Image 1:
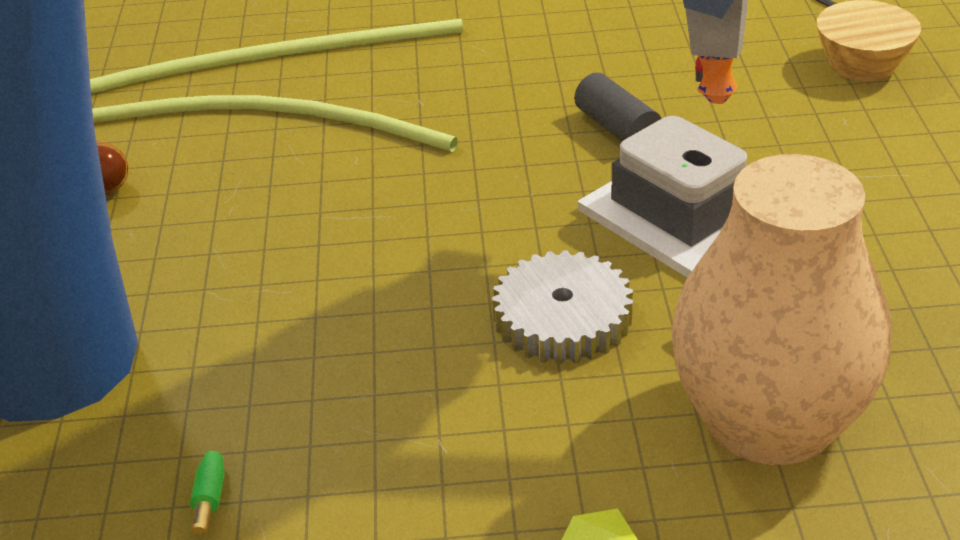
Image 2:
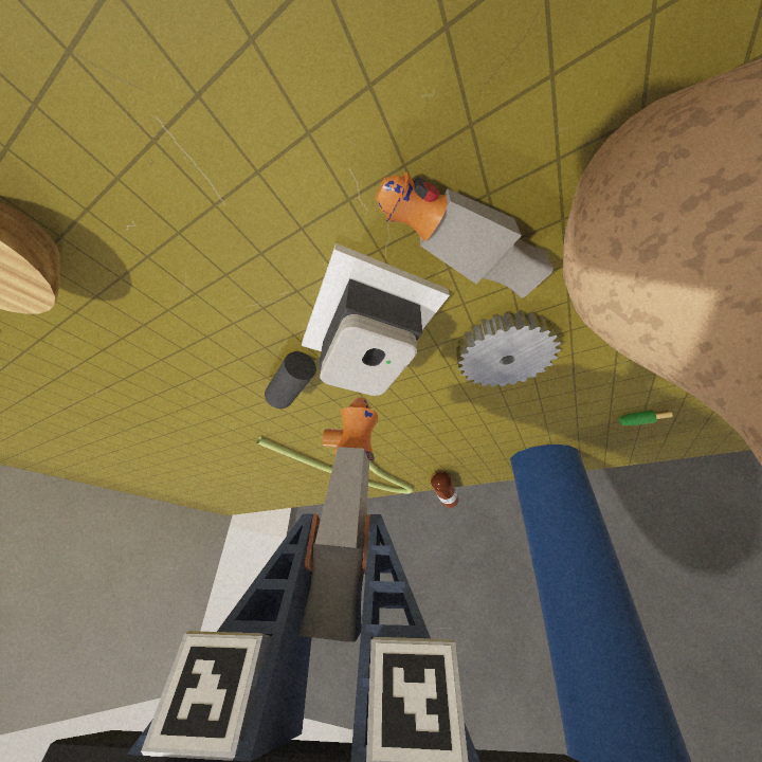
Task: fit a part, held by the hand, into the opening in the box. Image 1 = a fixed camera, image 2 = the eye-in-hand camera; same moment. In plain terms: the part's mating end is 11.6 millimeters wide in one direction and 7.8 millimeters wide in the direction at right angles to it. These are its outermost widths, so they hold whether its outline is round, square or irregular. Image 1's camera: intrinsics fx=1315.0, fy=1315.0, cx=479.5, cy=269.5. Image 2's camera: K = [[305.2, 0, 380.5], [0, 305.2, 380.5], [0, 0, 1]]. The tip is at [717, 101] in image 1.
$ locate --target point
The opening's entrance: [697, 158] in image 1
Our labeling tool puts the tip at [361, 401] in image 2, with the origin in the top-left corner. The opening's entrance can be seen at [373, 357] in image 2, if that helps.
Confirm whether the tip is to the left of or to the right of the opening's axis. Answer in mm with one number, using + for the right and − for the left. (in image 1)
6.2

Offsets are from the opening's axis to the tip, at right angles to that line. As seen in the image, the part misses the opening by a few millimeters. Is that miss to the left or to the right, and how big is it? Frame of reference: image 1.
To the right, 6.2 mm

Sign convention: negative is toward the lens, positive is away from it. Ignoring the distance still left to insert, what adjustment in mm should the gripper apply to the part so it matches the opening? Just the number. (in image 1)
-2.0

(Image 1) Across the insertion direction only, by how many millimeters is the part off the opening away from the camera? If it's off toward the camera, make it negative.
+2.0 mm

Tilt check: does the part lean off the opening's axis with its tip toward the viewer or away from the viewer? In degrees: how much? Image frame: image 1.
5° toward

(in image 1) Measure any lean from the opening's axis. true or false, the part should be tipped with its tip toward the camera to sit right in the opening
false

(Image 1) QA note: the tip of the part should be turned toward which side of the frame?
Left

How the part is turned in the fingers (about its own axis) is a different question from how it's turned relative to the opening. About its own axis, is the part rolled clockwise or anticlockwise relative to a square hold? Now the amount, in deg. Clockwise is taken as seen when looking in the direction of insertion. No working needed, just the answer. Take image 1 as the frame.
0°

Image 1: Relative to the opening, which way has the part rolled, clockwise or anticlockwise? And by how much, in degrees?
27° anticlockwise
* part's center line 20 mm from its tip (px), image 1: [716, 53]
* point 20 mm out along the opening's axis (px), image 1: [699, 115]
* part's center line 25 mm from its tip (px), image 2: [352, 467]
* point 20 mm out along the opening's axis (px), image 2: [371, 396]
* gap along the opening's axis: 25.8 mm
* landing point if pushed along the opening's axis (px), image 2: [364, 349]
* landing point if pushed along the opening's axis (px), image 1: [713, 156]
